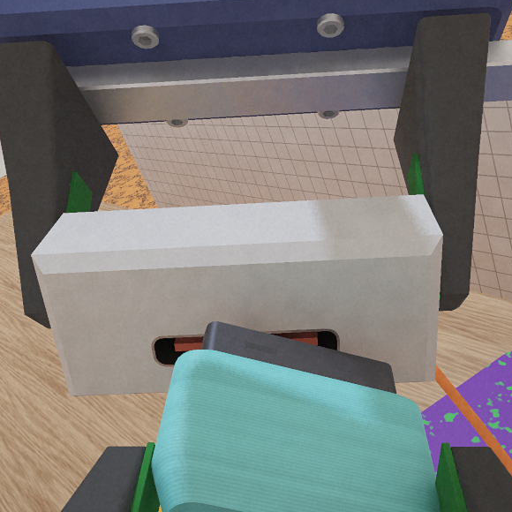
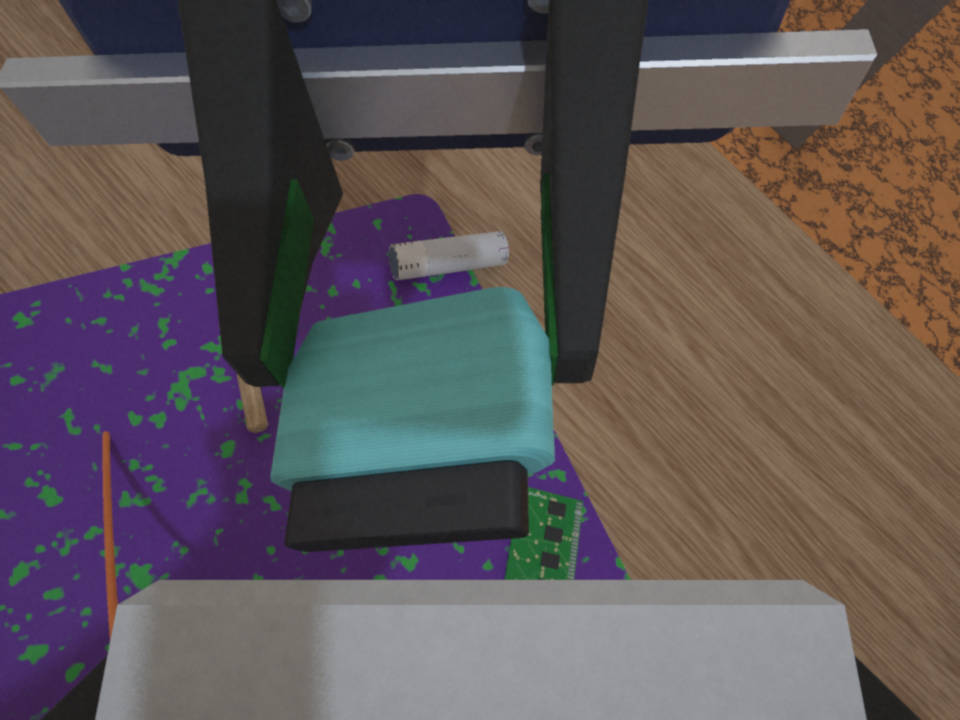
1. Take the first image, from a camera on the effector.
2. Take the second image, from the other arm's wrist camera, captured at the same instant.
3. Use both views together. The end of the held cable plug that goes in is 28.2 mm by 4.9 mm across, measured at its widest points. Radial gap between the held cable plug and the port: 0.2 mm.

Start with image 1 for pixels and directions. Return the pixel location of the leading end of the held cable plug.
x=298, y=353
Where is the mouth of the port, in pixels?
x=245, y=347
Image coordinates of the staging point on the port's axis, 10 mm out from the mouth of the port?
x=240, y=394
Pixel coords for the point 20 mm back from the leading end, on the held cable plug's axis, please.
x=300, y=476
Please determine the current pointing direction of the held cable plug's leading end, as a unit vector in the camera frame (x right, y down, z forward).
[0.01, -0.48, 0.88]
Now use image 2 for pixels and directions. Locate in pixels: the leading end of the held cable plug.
x=401, y=541
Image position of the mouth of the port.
x=478, y=589
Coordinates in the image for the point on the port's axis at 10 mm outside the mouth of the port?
x=478, y=497
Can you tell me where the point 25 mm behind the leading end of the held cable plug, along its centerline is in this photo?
x=413, y=337
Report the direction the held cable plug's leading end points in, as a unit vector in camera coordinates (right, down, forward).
[-0.01, 0.90, -0.44]
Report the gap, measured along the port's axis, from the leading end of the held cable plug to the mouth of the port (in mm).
4.8 mm
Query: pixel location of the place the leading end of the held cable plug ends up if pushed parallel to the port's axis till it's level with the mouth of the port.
x=399, y=588
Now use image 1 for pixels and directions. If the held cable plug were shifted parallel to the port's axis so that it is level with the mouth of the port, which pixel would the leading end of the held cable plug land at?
x=298, y=332
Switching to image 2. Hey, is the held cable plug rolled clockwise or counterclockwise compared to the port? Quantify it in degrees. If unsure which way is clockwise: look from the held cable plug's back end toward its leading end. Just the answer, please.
Clockwise, 21 degrees
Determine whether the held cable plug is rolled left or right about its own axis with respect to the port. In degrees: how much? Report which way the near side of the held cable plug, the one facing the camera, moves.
Left, 21 degrees
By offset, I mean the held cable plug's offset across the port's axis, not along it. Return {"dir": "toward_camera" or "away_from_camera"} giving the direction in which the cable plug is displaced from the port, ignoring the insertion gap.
{"dir": "toward_camera"}
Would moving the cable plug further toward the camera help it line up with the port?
No
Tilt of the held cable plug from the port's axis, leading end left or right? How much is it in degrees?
Left, 1 degree
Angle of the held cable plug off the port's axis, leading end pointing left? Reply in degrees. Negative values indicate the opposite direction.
1
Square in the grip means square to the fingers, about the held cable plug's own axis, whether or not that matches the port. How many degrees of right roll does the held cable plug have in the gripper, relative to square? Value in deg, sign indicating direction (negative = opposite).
-18
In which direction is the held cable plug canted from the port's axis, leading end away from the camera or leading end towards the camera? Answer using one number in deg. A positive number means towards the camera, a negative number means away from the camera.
4
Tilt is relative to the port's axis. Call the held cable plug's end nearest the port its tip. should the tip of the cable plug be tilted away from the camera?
yes
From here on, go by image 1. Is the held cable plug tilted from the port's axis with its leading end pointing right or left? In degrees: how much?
0 degrees
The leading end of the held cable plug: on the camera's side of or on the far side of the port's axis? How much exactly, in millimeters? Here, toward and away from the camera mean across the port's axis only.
Camera's side, 3.3 mm
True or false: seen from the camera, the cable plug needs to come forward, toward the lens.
False
